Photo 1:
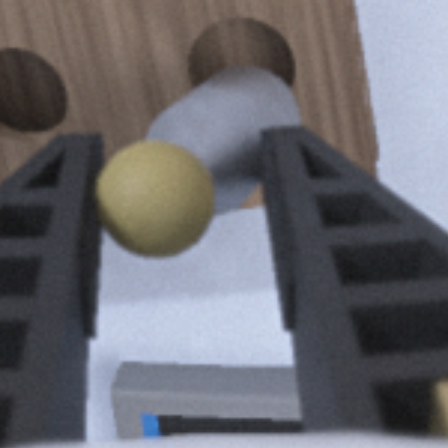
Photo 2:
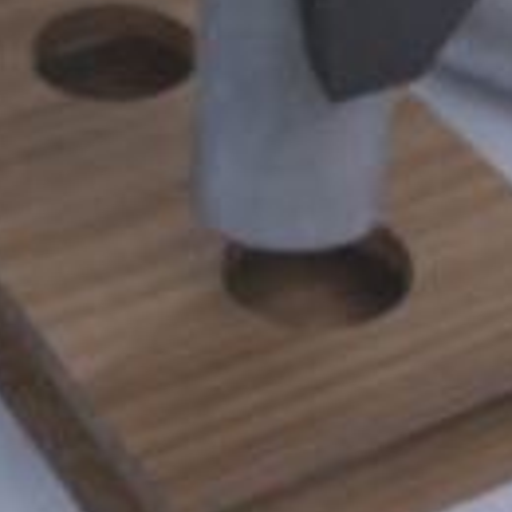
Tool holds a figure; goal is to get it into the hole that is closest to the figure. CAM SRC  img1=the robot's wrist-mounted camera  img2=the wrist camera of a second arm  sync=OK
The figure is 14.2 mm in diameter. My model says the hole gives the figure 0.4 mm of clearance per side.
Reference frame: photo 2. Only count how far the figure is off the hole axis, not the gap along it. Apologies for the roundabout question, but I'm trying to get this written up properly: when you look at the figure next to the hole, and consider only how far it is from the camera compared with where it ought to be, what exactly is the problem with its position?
It's too close to the camera
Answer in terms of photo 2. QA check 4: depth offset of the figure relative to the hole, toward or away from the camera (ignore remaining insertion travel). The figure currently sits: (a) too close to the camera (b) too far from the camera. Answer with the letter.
a
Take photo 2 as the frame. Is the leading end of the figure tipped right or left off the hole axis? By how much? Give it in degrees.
Left, 2°
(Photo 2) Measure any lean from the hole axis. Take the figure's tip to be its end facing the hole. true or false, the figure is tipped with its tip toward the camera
true
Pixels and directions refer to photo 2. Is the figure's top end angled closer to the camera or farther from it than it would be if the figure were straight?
It's angled farther from the camera.
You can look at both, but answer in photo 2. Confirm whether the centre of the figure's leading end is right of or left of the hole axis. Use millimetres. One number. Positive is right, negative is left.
-2.7
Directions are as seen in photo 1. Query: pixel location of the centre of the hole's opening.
[241, 68]
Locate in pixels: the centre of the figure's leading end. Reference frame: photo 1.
[249, 116]
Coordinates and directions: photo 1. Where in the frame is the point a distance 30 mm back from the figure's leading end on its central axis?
[161, 194]
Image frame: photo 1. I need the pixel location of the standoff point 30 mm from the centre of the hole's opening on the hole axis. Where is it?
[209, 165]
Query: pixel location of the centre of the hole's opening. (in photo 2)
[316, 266]
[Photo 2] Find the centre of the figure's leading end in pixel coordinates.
[283, 211]
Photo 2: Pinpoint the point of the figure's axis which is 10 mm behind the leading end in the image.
[292, 86]
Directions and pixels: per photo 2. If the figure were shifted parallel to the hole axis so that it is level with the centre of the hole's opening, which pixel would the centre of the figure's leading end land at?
[280, 292]
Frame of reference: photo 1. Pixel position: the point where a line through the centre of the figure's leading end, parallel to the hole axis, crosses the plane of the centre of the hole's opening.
[255, 93]
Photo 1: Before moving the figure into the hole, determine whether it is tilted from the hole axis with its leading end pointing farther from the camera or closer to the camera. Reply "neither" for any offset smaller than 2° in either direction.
Farther
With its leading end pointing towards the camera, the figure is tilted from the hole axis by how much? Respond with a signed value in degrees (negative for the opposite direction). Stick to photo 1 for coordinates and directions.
-3
